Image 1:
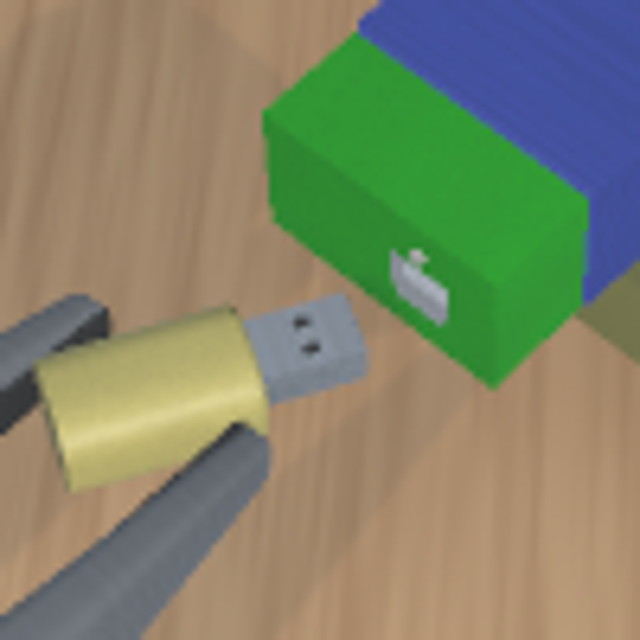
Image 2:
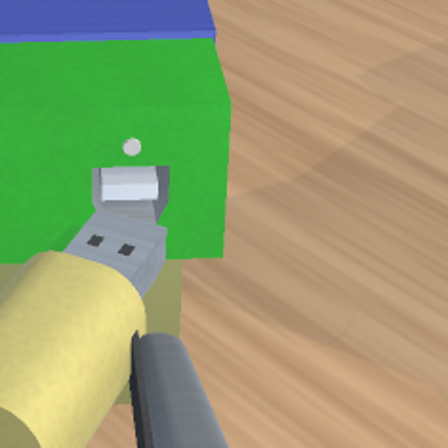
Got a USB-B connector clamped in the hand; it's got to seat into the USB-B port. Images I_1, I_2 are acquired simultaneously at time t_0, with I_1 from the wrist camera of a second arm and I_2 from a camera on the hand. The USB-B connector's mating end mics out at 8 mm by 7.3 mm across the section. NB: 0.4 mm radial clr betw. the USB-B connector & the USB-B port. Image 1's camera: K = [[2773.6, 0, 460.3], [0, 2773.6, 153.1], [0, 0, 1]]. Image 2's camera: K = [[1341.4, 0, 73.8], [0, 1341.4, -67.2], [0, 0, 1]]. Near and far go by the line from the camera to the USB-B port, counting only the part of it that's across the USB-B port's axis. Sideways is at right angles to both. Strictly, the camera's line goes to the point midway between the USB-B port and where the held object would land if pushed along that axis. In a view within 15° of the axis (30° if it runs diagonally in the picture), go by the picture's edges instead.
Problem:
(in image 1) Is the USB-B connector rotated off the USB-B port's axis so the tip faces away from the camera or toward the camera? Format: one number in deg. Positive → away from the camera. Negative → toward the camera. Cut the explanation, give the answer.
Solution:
-10
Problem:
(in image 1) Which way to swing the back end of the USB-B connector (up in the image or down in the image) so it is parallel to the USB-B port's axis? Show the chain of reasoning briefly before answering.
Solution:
Tip at (357, 339)
30 mm back along its center line: (87, 417)
If it were straight, that would be at (159, 524)
The difference has a component of 128.5 px up in the image
At about 9.59 px/mm, that's 128.5 / 9.59 = 13.4 mm
Its back end leans asin(13.4 / 30) = 27° that way, so its tip points down in the image
Answer: down
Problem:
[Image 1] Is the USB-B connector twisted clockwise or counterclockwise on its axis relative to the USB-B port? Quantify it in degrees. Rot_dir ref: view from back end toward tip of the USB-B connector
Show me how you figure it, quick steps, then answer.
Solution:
Across its tip, its midline runs from (345, 310) to (369, 369)
Matched to the USB-B port, that would run from (345, 310) to (369, 369)
So it's rolled about 0°
Answer: 0 deg
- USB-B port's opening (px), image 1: (419, 290)
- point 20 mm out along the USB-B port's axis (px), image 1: (292, 408)
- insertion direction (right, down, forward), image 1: [0.66, -0.61, 0.44]
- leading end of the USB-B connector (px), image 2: (132, 245)
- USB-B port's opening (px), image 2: (130, 196)
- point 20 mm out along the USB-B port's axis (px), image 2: (147, 314)
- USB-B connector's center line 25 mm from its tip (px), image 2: (24, 390)
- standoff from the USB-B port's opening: 9.3 mm
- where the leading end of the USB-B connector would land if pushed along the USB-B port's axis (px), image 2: (125, 194)
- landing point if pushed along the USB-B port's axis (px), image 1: (414, 285)
